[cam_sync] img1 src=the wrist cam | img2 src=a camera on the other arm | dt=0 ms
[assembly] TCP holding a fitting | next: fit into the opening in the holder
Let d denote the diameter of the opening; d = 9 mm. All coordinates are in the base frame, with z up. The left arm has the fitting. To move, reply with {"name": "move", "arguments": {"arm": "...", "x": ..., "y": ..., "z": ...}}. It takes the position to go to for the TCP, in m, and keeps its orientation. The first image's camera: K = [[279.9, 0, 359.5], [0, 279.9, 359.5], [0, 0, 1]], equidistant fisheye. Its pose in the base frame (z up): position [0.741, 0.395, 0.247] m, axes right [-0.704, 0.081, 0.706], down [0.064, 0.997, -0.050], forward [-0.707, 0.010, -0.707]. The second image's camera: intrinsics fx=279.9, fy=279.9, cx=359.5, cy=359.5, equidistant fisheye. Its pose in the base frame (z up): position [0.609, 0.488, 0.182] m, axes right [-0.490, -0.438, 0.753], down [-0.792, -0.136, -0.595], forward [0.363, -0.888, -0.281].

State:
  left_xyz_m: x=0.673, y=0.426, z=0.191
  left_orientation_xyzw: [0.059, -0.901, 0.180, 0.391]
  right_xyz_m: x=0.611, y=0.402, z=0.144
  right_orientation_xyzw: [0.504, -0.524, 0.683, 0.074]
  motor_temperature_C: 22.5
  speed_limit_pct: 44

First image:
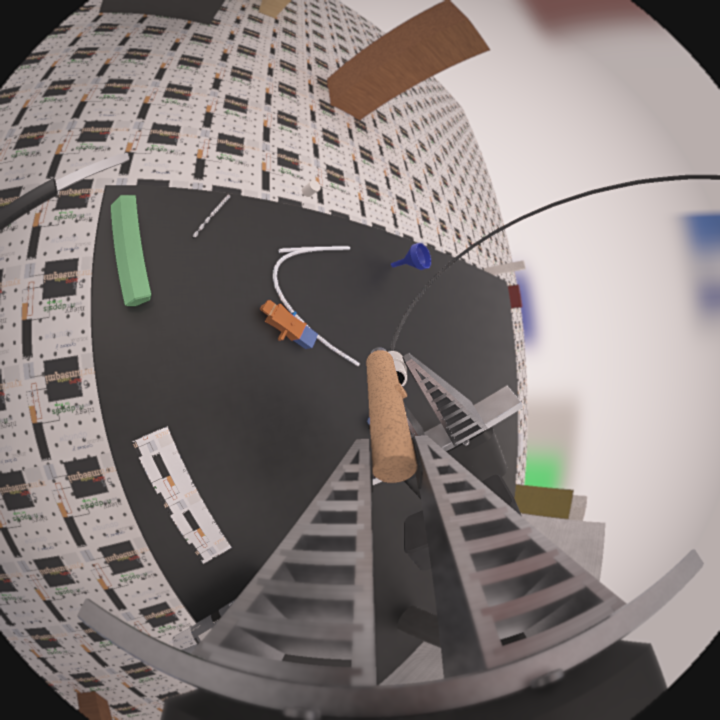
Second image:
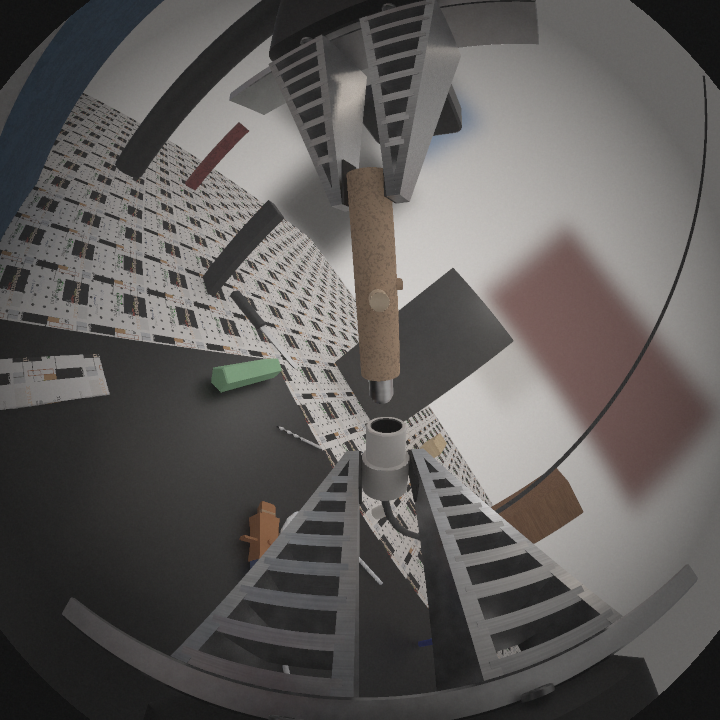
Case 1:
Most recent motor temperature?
22.5 C
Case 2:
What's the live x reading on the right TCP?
0.611 m
